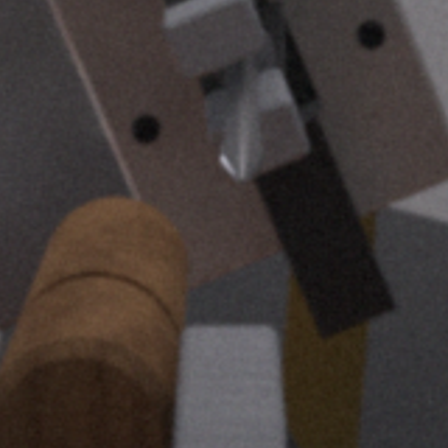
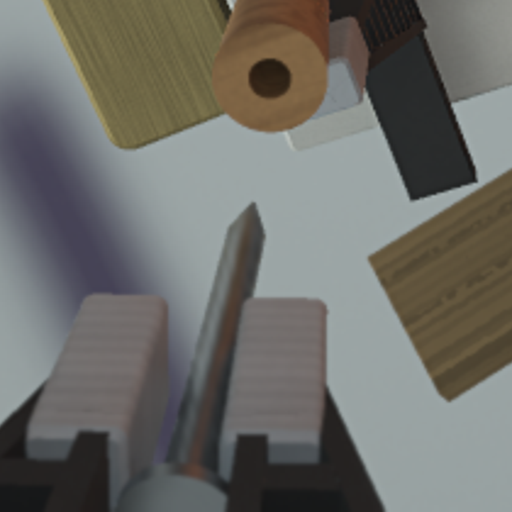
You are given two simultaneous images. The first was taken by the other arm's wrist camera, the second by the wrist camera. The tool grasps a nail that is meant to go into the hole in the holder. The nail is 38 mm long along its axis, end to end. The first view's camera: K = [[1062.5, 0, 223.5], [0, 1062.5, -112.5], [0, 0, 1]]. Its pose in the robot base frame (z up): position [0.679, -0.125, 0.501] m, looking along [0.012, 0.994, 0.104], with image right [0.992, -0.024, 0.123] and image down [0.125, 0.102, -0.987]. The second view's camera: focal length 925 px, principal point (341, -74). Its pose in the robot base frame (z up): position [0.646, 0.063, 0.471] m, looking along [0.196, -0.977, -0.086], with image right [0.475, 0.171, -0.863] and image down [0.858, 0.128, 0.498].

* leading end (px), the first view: (241, 181)
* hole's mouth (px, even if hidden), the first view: (116, 267)
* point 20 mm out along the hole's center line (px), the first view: (135, 181)
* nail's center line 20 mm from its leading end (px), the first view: (241, 105)
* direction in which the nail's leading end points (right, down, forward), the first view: [-0.02, 0.14, -0.99]
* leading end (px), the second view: (253, 204)
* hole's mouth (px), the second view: (269, 78)
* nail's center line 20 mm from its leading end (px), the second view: (222, 335)
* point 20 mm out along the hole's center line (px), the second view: (253, 169)
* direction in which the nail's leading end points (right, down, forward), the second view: [0.03, -0.25, 0.97]
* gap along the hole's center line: 4.2 mm
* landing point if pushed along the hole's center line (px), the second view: (256, 183)
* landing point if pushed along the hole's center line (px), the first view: (242, 200)
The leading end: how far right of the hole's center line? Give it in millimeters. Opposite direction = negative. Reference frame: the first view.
10.0
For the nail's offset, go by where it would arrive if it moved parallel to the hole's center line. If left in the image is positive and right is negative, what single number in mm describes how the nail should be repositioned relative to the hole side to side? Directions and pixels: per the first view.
+10.0 mm
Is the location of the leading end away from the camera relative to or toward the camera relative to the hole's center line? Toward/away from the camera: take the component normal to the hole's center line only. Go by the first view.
toward
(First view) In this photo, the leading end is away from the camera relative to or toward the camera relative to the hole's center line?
toward
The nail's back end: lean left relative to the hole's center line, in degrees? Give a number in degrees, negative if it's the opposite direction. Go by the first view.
-1
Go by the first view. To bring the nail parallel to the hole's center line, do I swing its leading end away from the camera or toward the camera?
toward
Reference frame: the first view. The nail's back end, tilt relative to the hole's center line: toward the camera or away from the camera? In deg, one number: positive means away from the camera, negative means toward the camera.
-3
